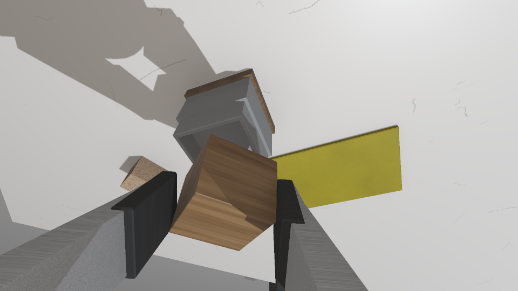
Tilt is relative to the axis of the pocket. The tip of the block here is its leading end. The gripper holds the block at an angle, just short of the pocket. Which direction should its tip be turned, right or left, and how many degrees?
Right, 2 degrees
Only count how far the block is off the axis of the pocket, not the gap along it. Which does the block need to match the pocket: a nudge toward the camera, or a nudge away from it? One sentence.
It needs a nudge away from the camera.
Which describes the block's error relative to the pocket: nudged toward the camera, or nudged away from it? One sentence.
It's nudged toward the camera.
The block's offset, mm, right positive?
5.8 mm
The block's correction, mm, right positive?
-5.8 mm
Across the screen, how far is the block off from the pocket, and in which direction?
5.8 mm to the right
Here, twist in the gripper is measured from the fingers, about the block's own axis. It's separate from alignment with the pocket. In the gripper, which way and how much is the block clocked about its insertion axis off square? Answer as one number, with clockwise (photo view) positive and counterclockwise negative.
28°
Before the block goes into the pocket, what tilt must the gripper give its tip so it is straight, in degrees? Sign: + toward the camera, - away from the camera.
-4°
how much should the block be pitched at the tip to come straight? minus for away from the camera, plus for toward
-4°
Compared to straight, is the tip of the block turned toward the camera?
Yes
